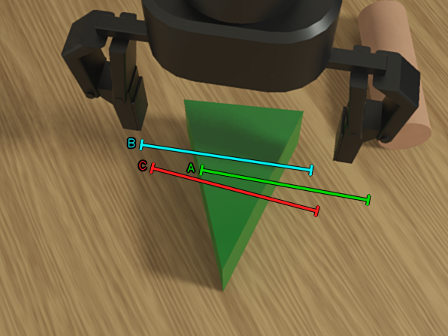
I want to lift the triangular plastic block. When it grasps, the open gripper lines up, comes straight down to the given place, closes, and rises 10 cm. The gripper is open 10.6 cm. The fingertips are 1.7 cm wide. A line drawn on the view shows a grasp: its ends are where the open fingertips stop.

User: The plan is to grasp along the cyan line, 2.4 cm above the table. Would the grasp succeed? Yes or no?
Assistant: Yes
